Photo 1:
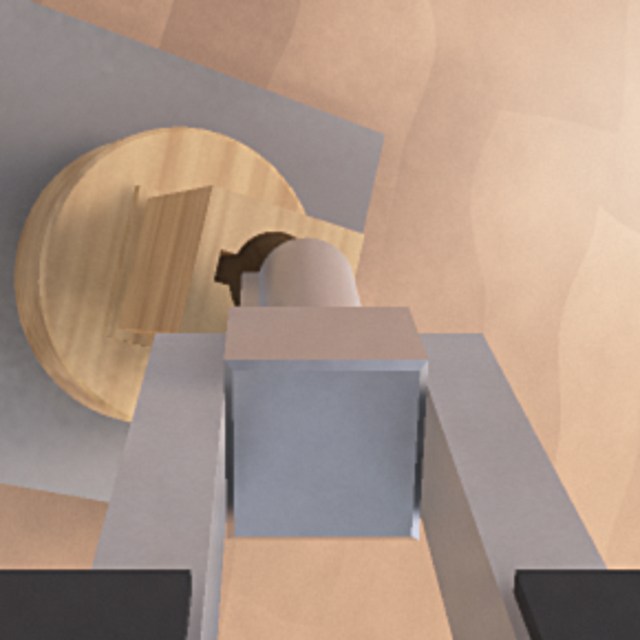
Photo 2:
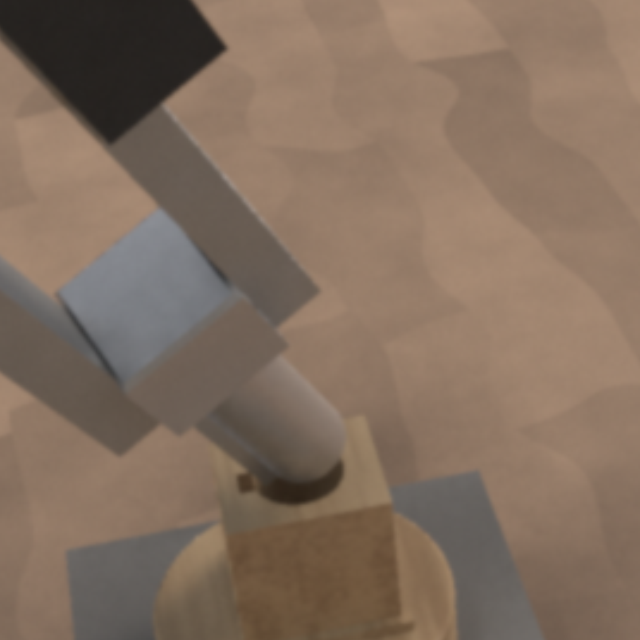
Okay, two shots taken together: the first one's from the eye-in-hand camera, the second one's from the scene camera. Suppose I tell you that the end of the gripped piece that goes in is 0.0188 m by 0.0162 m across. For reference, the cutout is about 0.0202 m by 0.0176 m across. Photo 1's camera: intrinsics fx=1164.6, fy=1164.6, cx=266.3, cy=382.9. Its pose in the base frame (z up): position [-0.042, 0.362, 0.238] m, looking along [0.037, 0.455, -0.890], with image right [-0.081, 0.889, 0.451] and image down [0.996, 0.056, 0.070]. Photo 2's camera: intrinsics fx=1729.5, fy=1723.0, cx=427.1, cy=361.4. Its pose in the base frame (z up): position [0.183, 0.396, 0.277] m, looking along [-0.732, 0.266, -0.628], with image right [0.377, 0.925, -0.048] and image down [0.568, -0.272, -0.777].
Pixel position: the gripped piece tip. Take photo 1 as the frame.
[305, 284]

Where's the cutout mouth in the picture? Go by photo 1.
[275, 282]

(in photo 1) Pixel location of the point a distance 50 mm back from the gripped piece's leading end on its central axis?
[318, 395]

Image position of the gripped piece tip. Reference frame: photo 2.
[304, 441]

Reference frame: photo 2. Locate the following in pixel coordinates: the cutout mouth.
[297, 472]

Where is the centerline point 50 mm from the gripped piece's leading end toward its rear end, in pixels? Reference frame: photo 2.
[193, 339]

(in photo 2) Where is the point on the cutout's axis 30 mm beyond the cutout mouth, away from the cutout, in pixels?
[281, 348]

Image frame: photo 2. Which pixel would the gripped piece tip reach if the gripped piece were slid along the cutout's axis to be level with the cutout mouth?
[308, 470]

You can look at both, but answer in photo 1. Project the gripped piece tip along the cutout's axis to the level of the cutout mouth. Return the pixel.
[285, 284]

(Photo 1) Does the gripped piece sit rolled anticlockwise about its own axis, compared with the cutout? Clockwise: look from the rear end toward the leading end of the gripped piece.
yes

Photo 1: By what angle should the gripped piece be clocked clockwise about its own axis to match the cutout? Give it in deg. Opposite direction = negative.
+18

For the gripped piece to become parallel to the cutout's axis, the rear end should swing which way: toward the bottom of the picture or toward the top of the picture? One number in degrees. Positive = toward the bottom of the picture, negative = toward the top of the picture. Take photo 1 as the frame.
-16

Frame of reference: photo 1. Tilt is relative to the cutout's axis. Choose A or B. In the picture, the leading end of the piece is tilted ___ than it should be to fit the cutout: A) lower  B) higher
B

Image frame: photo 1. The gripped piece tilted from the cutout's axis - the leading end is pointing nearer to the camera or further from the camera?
further

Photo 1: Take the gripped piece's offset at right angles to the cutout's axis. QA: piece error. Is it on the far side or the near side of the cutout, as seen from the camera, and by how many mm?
Far side, 2.0 mm

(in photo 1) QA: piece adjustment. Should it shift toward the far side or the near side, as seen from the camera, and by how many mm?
Near side, 2.0 mm

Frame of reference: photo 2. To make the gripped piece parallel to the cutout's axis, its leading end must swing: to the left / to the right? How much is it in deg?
left, 18°

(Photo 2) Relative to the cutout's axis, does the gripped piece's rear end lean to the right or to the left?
left
